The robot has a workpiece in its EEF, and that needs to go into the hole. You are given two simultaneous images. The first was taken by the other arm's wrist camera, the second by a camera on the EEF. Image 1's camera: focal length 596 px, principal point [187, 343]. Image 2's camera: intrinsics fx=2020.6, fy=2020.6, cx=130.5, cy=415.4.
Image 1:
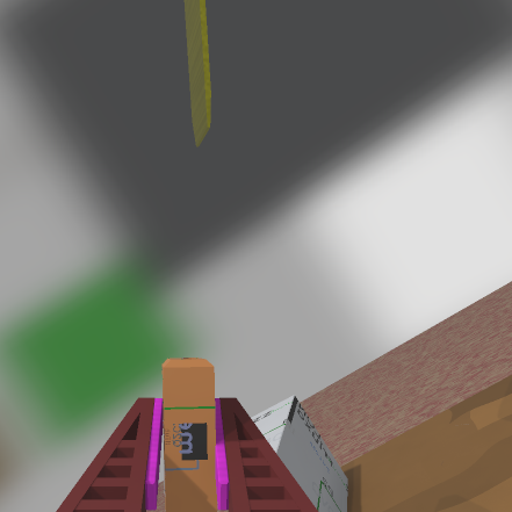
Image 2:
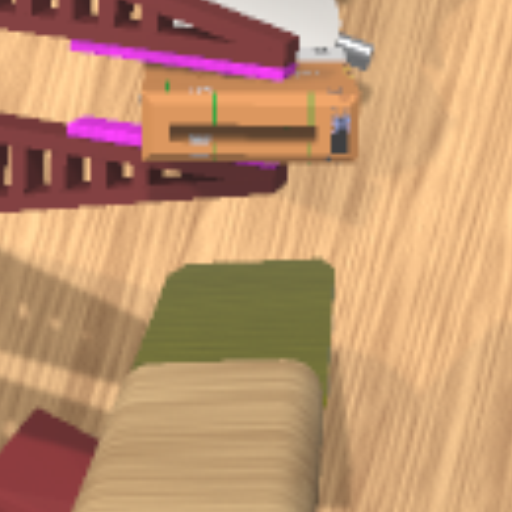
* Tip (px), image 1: [202, 137]
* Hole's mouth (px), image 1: [188, 358]
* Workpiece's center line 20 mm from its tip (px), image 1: [197, 62]
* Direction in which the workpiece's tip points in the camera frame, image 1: [0.07, 0.99, 0.08]
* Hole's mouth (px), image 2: [243, 134]
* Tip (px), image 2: [253, 263]
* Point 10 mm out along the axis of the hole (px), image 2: [245, 147]
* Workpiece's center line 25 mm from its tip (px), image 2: [244, 307]
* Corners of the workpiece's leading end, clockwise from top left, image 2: [187, 263], [320, 258], [320, 263], [187, 268]
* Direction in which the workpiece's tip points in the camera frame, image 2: [0.11, -0.31, 0.94]
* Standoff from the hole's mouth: 60 mm
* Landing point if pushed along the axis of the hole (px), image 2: [241, 163]
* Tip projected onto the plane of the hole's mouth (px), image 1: [207, 358]
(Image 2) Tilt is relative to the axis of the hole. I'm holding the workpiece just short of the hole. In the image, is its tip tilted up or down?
Down
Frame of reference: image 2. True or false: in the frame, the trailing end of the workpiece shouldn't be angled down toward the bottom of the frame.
False
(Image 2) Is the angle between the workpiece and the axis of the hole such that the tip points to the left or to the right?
Right
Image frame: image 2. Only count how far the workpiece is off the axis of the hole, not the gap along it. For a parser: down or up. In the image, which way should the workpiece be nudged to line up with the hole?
up
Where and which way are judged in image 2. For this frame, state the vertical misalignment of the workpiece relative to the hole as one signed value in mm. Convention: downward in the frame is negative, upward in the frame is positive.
-5 mm
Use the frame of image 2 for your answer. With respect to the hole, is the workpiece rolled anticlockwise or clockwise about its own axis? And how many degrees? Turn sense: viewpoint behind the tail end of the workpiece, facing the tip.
Anticlockwise, 4 degrees
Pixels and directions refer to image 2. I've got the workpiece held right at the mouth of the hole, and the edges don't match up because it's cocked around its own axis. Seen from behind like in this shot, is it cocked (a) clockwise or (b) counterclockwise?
b
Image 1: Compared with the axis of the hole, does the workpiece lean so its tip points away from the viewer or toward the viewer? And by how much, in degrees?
Away, 5 degrees
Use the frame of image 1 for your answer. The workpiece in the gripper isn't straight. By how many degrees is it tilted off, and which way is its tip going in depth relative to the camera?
5°, tip away from the camera
